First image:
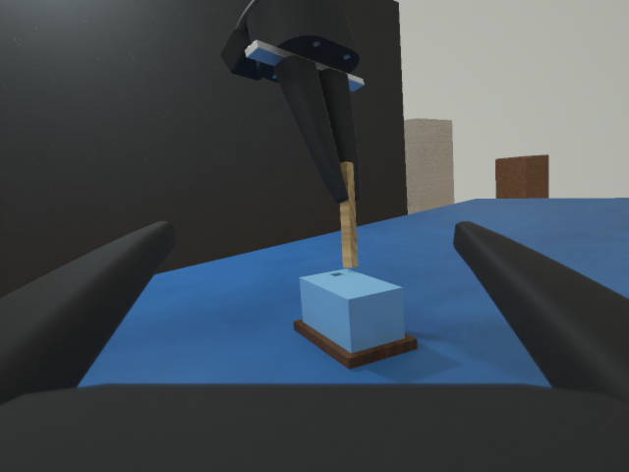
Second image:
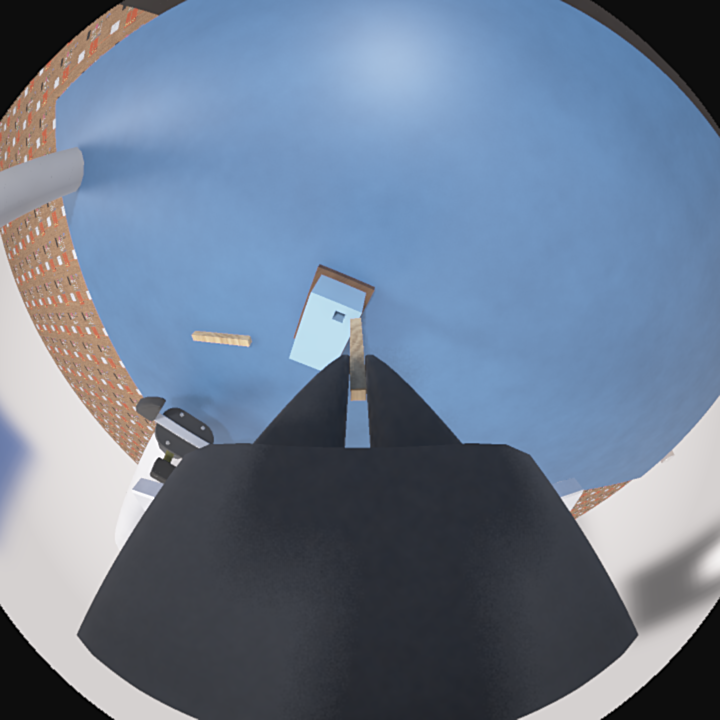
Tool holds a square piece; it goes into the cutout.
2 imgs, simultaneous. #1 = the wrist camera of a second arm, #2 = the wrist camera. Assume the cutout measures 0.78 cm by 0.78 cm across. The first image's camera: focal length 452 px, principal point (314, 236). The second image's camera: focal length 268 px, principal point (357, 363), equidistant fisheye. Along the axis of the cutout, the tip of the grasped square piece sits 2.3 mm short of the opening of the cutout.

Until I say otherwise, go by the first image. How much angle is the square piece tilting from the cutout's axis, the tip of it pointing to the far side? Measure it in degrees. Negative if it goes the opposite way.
-9.5

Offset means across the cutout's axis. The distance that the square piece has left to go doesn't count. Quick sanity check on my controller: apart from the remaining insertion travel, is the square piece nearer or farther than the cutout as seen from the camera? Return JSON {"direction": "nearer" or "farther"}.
{"direction": "farther"}

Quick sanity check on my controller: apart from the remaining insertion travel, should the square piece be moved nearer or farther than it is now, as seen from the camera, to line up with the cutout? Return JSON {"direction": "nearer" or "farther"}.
{"direction": "nearer"}
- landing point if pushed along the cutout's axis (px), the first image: (350, 270)
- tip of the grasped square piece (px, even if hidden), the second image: (355, 322)
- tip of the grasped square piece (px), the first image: (350, 267)

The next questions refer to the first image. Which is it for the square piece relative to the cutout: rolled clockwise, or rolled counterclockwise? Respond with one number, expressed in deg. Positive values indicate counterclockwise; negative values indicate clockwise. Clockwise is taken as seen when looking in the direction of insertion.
+23.9
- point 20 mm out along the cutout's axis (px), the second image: (333, 333)
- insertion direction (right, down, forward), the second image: [0.11, -0.65, 0.75]
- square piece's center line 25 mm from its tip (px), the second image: (356, 341)

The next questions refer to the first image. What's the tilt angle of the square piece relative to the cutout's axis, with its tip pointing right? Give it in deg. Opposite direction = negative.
-1.0
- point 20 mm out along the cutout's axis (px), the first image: (335, 245)
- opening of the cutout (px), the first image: (337, 274)

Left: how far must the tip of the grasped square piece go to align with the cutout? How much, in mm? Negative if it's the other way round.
+9.3

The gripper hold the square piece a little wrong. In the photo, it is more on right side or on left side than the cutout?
Right side
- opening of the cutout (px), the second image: (338, 317)
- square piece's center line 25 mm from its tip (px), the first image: (348, 232)
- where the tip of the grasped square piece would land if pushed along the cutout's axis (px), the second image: (355, 321)
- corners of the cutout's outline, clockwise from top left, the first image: (329, 274), (339, 272), (345, 274), (335, 276)

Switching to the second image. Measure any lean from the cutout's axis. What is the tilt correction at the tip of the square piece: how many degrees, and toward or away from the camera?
7.0° toward the camera

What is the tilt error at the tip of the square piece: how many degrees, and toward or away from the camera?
7.0° away from the camera
